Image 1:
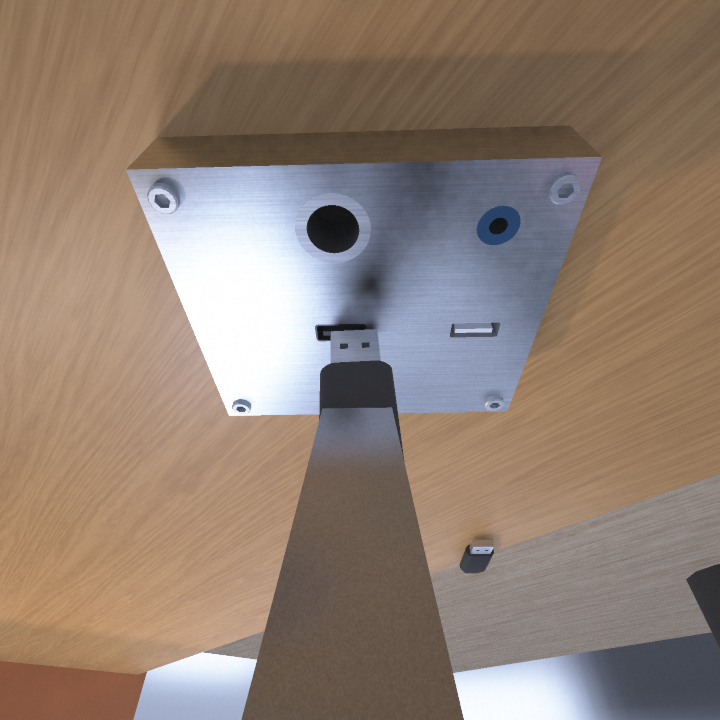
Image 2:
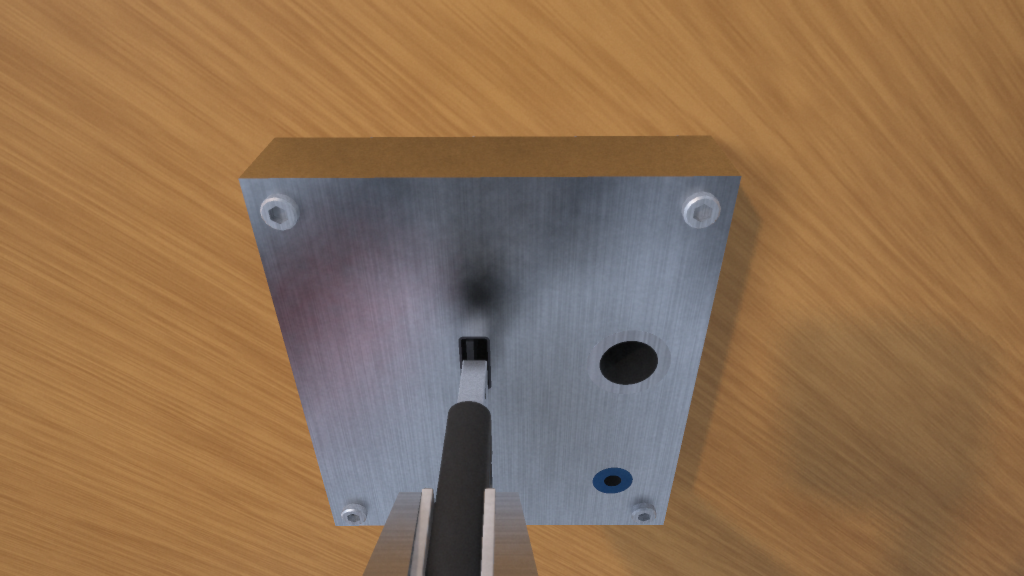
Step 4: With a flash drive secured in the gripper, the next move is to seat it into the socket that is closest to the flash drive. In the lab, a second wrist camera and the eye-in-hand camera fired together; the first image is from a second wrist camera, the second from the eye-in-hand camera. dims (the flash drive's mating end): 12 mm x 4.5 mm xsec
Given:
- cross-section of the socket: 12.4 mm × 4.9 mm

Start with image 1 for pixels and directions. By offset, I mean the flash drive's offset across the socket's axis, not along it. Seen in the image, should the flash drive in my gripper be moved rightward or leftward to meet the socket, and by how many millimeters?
Leftward, 3.4 mm

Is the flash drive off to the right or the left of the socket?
It's off to the right.

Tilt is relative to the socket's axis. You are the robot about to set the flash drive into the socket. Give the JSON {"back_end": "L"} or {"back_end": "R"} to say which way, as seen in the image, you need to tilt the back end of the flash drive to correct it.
{"back_end": "L"}
